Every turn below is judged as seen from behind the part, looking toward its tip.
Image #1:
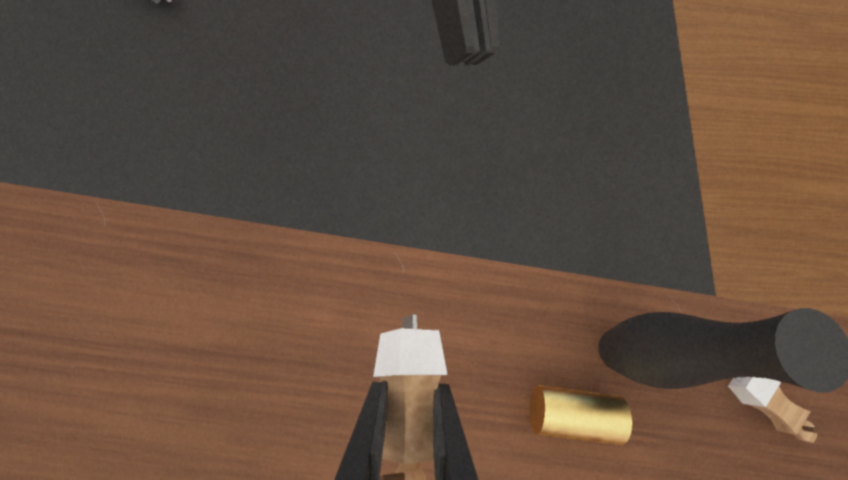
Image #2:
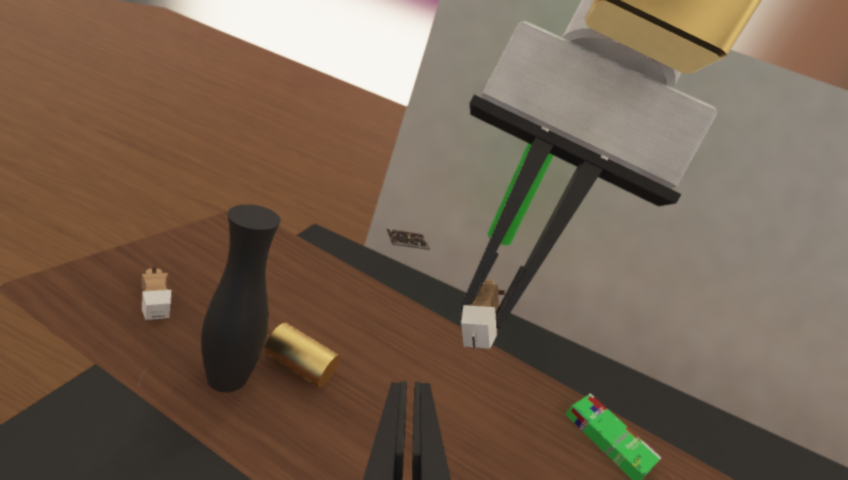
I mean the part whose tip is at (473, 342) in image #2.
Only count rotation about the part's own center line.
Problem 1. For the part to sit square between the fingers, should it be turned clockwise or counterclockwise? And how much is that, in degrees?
28.8 deg counterclockwise
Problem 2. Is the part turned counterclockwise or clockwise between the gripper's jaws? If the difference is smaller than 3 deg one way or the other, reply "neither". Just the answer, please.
clockwise
